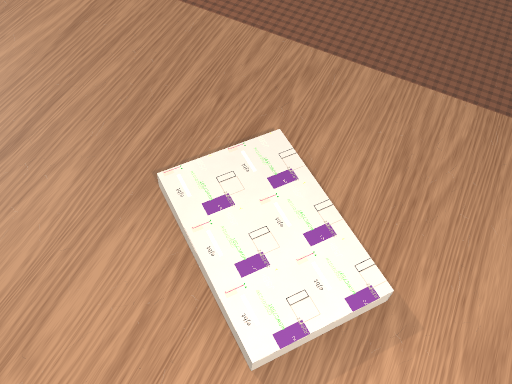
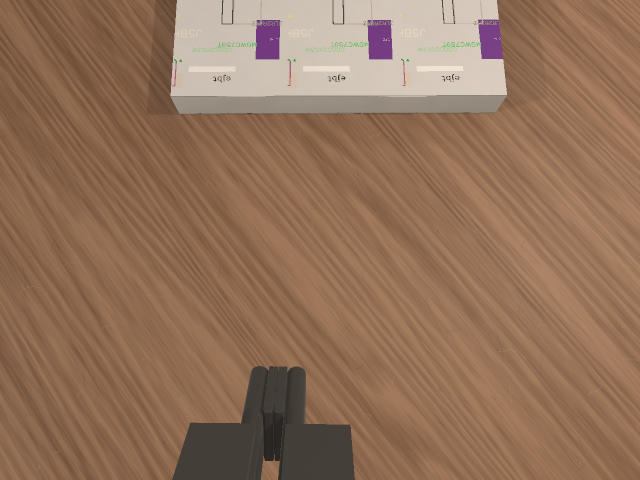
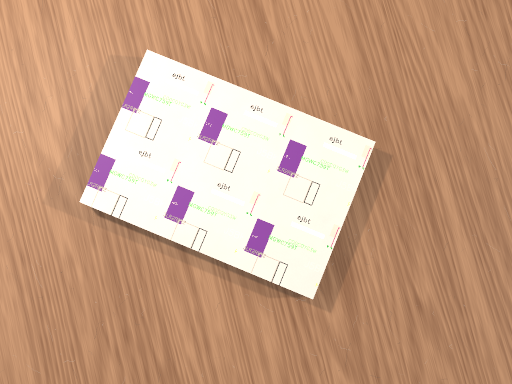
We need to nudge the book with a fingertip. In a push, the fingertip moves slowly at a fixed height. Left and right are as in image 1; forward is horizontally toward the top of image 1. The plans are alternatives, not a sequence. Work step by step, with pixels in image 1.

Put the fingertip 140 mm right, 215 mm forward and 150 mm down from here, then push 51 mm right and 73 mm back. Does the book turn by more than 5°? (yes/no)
Center of mass: [267, 234]
Path: [186, 131] to [230, 187]
Looking along the push, its line passes 1 mm left of the center of mass.
That leaves almost no lever to turn it.
Answer: no

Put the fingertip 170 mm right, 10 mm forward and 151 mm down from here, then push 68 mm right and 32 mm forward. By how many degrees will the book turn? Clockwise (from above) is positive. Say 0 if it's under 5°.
Center of mass: [267, 234]
Path: [202, 311] to [279, 278]
Looking along the push, its line passes 45 mm right of the center of mass.
Pushing on the right turns it counterclockwise.
Answer: -22

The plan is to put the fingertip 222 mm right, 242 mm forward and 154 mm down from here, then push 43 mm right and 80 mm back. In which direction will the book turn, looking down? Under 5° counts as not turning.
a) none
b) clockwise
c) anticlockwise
Center of mass: [267, 234]
Path: [260, 117] to [302, 175]
Looking along the push, its line passes 69 mm left of the center of mass.
Pushing on the left turns it clockwise.
Answer: b

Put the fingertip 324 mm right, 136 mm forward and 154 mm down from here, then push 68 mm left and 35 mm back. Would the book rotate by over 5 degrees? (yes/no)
Center of mass: [267, 234]
Path: [360, 198] to [295, 225]
Looking along the push, its line passes 2 mm left of the center of mass.
That leaves almost no lever to turn it.
Answer: no

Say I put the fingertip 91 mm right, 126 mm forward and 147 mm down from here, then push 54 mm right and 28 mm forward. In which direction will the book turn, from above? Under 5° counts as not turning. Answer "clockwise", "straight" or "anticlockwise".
Center of mass: [267, 234]
Path: [129, 196] to [186, 174]
Looking along the push, its line passes 96 mm left of the center of mass.
Pushing on the left turns it clockwise.
Answer: clockwise

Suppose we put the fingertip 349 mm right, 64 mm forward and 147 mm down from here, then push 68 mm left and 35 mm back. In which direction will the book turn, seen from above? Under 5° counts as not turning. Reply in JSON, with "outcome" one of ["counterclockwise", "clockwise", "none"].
Center of mass: [267, 234]
Path: [397, 258] to [328, 292]
Looking along the push, its line passes 77 mm left of the center of mass.
Pushing on the left turns it clockwise.
Answer: {"outcome": "clockwise"}
